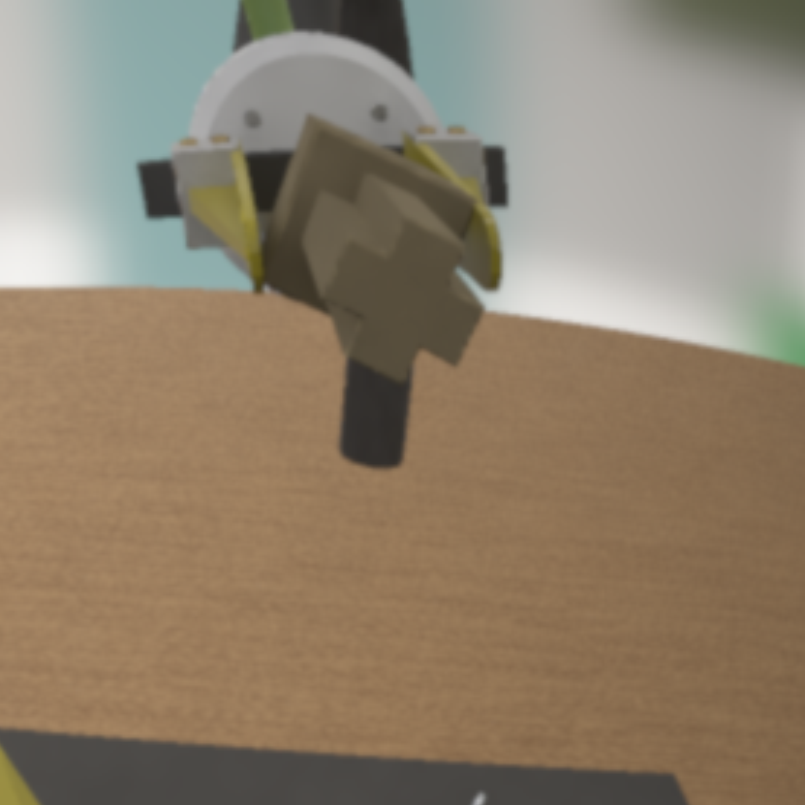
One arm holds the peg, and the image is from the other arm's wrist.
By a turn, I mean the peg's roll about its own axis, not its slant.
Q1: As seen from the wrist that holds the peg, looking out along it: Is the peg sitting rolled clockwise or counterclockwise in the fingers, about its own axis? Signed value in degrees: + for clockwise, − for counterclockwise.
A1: -27
